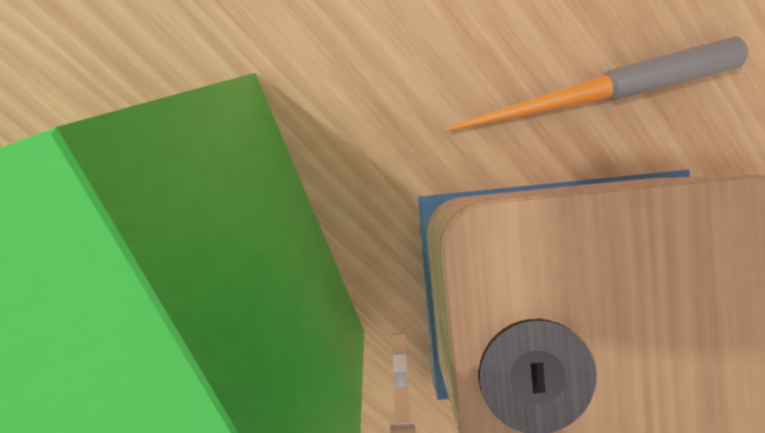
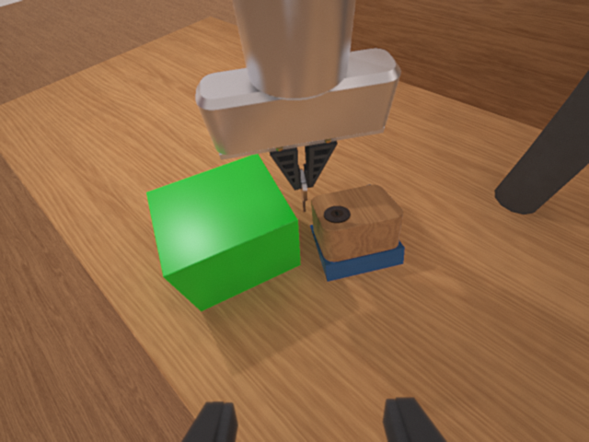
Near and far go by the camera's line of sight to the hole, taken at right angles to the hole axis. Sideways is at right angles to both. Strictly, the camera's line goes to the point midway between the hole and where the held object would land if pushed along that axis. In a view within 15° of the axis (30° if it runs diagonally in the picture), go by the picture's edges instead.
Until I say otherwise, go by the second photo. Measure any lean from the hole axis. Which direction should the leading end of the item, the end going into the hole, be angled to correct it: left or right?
right

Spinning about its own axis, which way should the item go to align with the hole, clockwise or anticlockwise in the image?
It should go anticlockwise.

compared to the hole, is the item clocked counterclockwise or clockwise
clockwise

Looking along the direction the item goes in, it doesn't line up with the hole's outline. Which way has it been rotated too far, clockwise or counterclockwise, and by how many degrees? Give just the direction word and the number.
clockwise 3

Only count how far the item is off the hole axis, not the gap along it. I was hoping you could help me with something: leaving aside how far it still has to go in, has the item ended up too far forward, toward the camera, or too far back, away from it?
back

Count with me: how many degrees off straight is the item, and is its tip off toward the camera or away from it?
21 degrees, away from the camera.

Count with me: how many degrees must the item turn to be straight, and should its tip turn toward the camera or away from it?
21 degrees, toward the camera.

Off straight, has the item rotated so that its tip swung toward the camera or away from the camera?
Away from the camera

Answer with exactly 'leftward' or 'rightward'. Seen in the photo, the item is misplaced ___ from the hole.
leftward

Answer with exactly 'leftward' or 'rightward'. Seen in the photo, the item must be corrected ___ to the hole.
rightward
